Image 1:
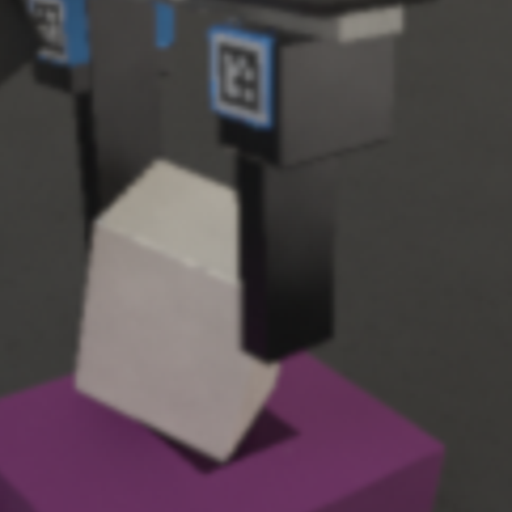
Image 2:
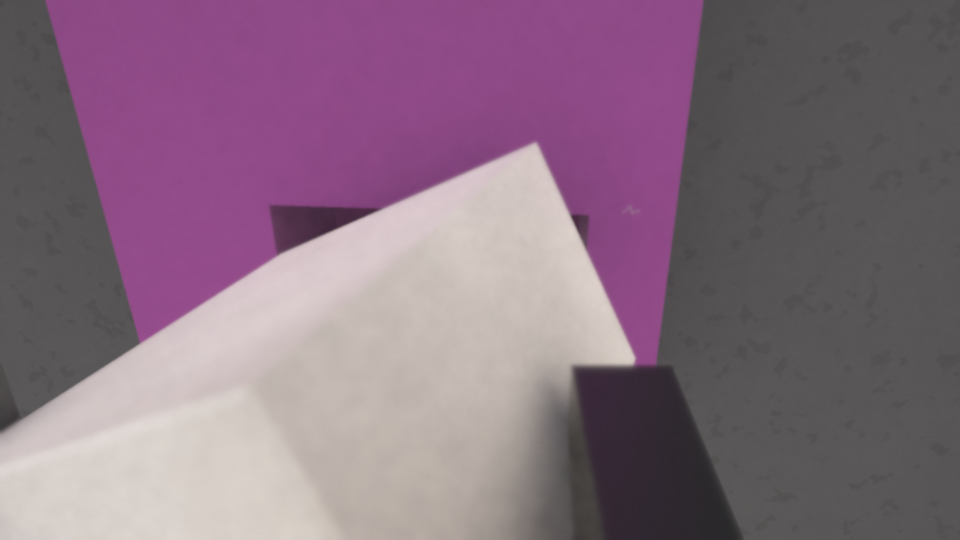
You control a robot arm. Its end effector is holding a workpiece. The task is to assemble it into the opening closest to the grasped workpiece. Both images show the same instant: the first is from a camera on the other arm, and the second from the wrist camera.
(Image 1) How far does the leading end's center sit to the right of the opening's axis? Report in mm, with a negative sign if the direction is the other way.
-7.0

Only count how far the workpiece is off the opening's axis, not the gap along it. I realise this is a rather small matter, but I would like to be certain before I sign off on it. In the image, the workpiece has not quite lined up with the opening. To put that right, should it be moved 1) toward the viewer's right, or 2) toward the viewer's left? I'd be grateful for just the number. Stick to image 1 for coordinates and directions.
1

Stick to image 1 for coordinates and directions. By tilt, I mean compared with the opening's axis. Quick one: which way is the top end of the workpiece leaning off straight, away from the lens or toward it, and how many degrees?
Toward the lens, 14°

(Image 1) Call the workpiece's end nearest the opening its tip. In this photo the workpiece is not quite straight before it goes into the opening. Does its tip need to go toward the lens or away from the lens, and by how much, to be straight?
Toward the lens, 14°

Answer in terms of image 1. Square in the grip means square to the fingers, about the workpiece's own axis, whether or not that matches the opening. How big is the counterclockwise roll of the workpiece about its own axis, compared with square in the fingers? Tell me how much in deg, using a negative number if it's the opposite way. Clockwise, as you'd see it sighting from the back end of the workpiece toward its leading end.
28

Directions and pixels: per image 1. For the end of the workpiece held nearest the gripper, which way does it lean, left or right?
right

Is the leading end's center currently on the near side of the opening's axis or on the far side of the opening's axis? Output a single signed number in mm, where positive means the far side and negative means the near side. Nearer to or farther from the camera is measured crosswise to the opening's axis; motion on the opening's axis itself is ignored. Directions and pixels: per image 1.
-0.6

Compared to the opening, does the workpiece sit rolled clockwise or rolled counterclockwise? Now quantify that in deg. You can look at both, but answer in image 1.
28° counterclockwise

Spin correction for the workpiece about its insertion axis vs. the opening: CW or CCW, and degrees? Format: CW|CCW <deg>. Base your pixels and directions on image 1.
CW 28

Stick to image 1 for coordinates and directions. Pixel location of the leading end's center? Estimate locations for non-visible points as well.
(175, 389)

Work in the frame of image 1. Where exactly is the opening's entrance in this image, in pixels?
(200, 411)

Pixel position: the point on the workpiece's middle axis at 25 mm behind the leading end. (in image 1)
(190, 321)

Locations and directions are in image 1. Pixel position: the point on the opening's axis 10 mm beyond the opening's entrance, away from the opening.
(202, 380)

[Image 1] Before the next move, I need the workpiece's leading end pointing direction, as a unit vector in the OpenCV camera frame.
[-0.16, 0.67, 0.73]

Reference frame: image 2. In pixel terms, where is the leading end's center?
(447, 300)

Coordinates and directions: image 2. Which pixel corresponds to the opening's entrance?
(430, 308)

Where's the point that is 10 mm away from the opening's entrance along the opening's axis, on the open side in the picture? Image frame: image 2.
(419, 345)

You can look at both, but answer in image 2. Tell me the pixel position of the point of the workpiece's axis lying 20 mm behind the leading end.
(380, 374)

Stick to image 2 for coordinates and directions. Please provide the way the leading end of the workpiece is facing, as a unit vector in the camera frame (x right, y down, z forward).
[0.36, -0.40, 0.84]

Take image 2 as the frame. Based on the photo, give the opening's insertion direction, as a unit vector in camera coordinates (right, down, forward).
[0.10, -0.48, 0.87]

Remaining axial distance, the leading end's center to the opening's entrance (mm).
7.2 mm

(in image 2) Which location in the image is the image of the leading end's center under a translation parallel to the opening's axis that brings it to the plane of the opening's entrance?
(454, 275)

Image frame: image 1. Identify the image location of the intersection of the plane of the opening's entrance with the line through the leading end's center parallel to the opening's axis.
(174, 411)
